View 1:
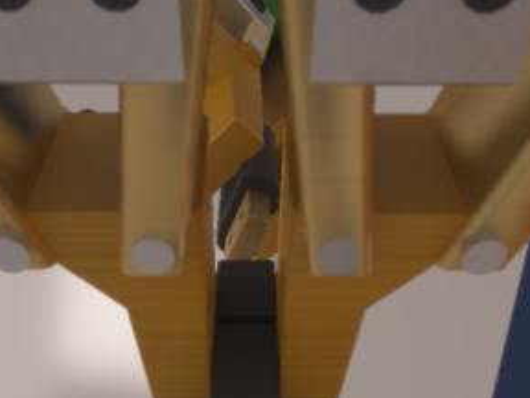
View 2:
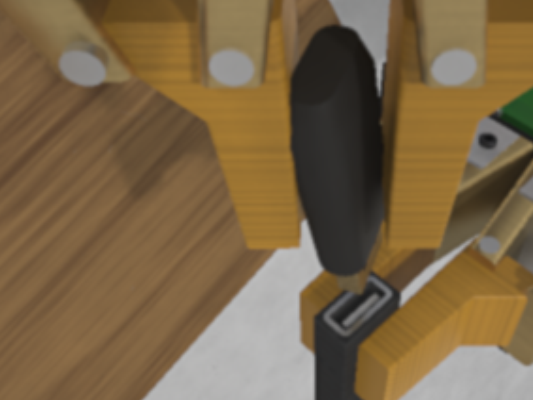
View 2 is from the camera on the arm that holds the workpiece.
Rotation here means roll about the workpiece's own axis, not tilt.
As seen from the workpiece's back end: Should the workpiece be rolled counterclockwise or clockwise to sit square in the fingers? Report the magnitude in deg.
counterclockwise, 21 deg

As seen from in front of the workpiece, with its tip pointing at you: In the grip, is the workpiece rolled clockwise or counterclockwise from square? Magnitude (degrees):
counterclockwise, 21 deg

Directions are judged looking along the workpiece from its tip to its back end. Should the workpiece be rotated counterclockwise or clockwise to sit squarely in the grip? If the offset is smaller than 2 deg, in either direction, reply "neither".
clockwise
